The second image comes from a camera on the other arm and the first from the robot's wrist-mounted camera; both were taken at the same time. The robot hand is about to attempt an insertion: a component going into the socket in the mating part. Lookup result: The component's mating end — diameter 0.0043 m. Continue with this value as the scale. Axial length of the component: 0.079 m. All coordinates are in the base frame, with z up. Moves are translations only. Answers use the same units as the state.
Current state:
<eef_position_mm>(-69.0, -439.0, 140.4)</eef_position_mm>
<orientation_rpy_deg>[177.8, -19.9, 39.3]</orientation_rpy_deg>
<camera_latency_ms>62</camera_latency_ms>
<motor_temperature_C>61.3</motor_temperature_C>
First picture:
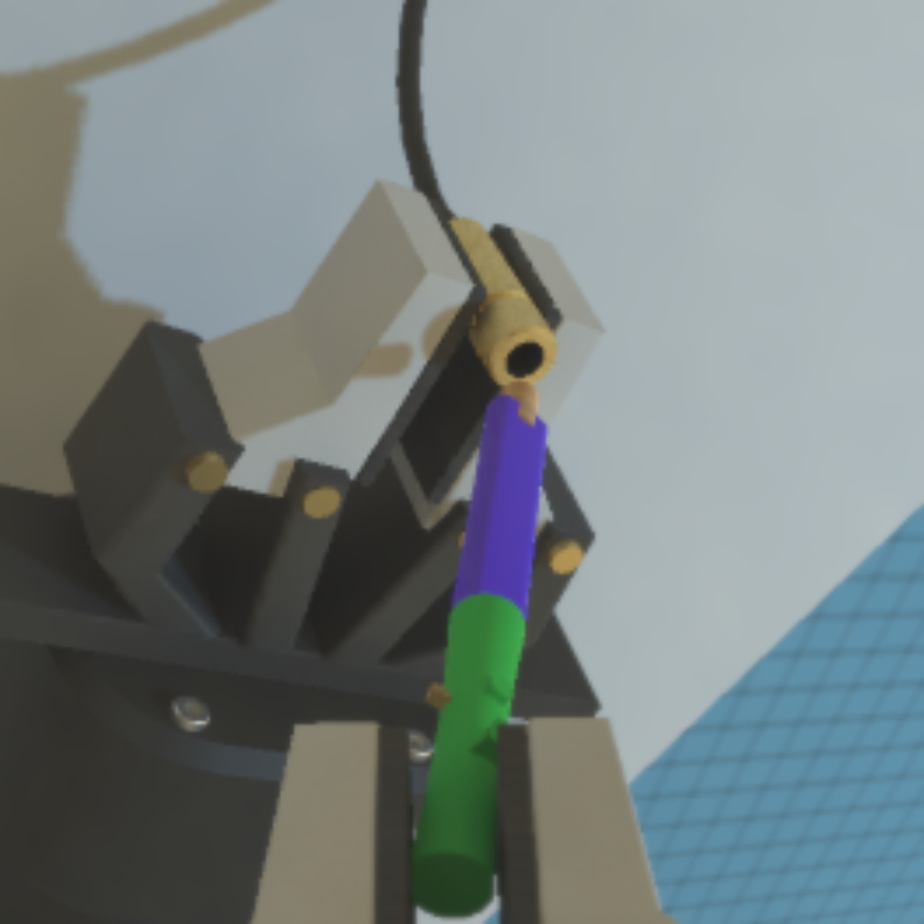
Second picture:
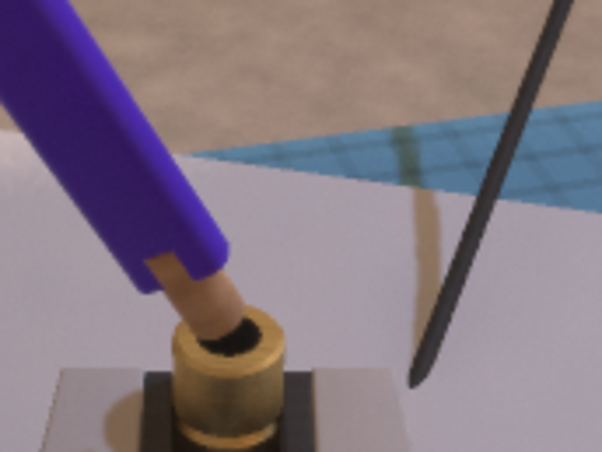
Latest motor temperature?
61.3 C
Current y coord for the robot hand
-439.0 mm
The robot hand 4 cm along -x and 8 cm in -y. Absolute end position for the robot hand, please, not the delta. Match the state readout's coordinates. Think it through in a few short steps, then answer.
Now at (-69.0, -439.0, 140.4)
Move by (-40.0, -80.0, 0.0)
x: -69.0 - 40.0 = -109.0
y: -439.0 - 80.0 = -519.0
z: 140.4 + 0.0 = 140.4
Answer: (-109.0, -519.0, 140.4)
